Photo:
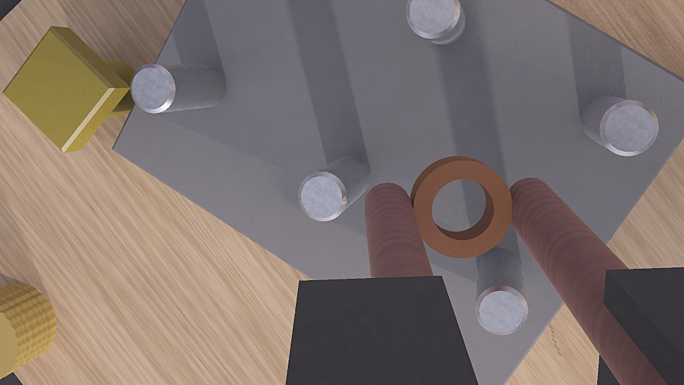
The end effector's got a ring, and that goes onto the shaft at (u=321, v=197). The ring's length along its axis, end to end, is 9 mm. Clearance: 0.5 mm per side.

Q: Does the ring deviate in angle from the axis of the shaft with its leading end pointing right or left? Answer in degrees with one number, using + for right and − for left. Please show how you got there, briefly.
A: Leading end at (456, 202)
10 mm back along its center line: (463, 210)
If it were straight, that would be at (454, 210)
The difference has a component of 9.7 px right
At about 4.76 px/mm, that's 9.7 / 4.76 = 2.0 mm
Its back end leans asin(2.0 / 10) = 12° that way, so its leading end points left
So: -12
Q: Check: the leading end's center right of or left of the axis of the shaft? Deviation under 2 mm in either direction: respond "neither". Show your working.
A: Leading end at (456, 202), shaft at (321, 197)
Gap along the axis ≈ 4.4 mm
Pushed straight on, it lands at (457, 199)
Its miss has a component of 136.1 px right
Scale that way ≈ 4.19 px/mm
Offset = 136.1 / 4.19 = 32.5 mm
So: right
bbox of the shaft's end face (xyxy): [301, 176, 341, 217]
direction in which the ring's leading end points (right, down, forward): [0.00, -0.16, 0.99]
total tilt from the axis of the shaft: 12°
